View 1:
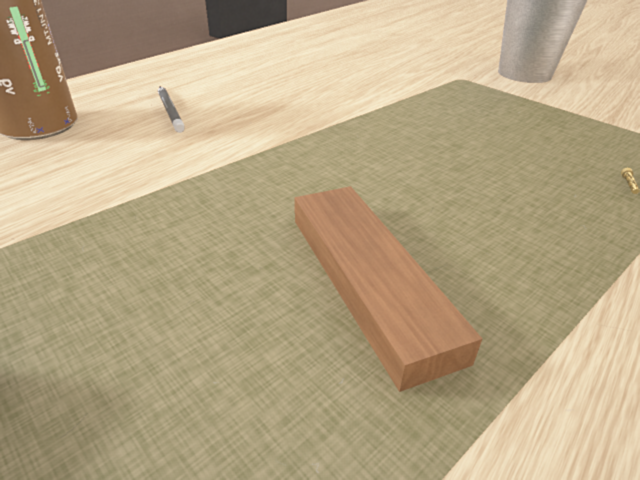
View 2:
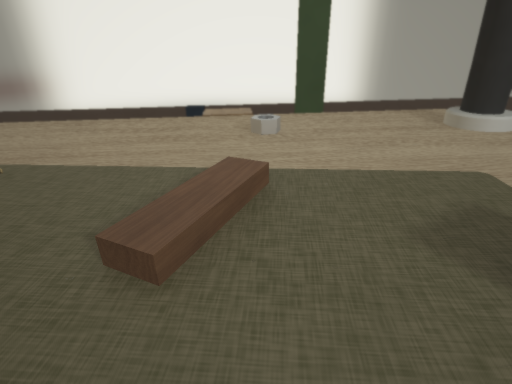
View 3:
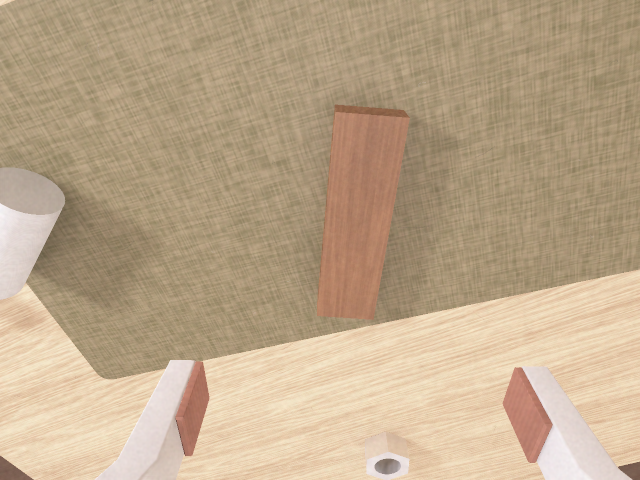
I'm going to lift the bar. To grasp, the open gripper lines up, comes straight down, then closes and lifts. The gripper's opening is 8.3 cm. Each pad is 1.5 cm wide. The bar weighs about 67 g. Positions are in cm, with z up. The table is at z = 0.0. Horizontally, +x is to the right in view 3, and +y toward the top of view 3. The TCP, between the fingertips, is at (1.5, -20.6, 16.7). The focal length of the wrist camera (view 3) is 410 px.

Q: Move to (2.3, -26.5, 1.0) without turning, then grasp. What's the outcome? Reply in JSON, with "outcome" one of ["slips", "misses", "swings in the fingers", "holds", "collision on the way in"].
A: {"outcome": "holds"}

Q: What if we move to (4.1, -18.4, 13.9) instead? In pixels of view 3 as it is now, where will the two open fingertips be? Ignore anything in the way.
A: (304, 258) and (574, 262)

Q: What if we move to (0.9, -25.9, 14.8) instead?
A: (223, 437) and (441, 441)

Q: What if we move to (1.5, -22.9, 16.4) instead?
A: (219, 422) and (486, 427)
